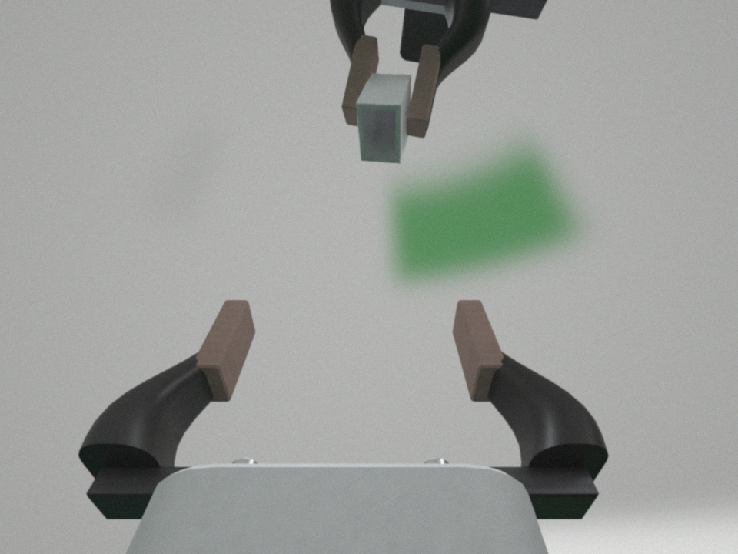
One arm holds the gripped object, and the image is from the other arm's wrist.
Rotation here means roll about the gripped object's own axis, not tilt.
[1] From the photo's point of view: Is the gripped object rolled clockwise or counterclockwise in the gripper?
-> Counterclockwise
